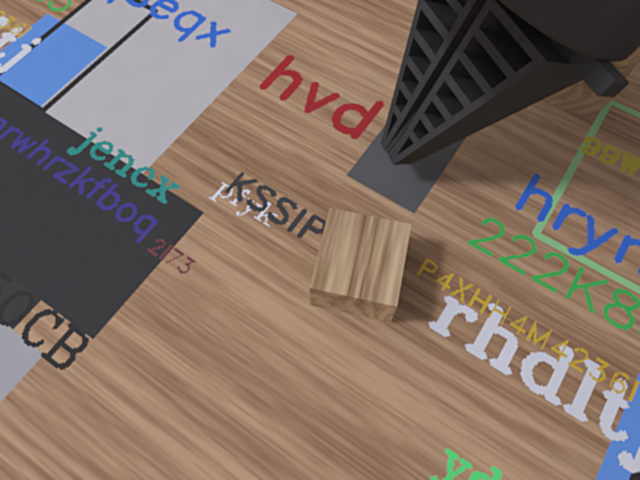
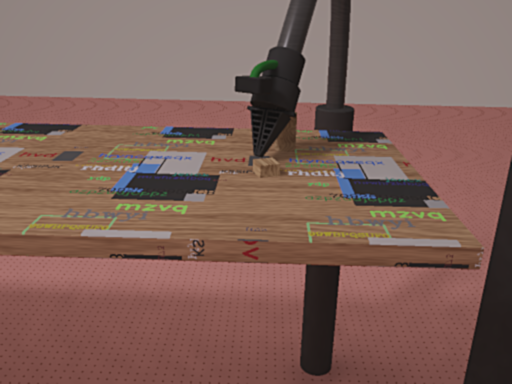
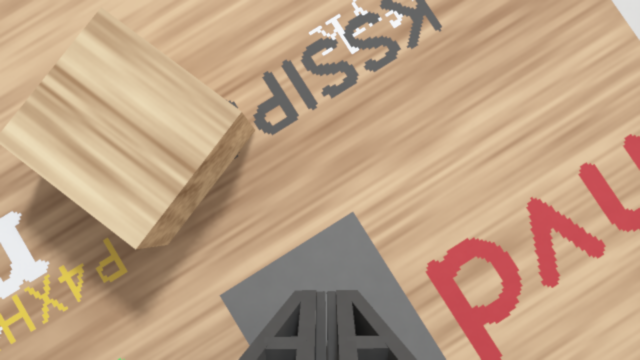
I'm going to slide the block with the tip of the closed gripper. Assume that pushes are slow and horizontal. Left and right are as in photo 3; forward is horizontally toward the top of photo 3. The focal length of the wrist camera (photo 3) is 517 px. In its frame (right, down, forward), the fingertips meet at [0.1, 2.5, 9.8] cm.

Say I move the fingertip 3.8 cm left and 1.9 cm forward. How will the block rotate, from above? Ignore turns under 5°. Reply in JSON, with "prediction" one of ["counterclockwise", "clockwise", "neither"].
{"prediction": "clockwise"}
